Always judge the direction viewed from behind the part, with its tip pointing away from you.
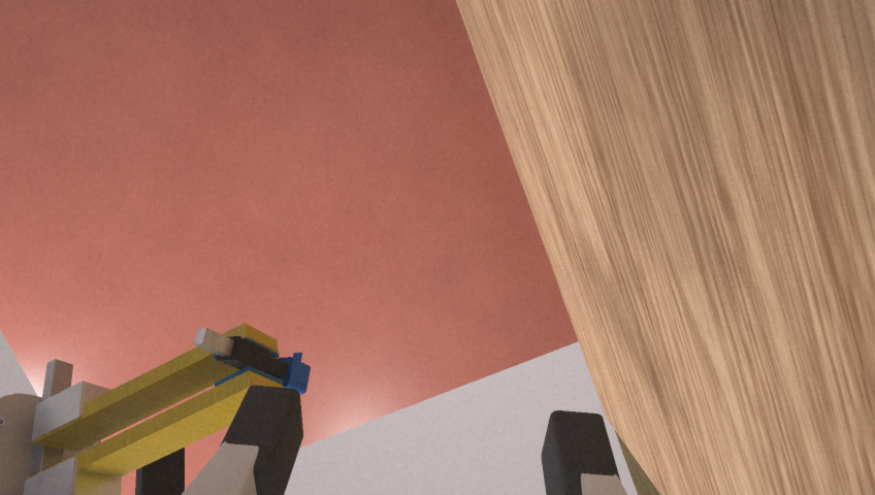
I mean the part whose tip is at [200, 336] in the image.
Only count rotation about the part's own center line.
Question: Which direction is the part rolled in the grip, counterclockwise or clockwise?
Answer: Counterclockwise
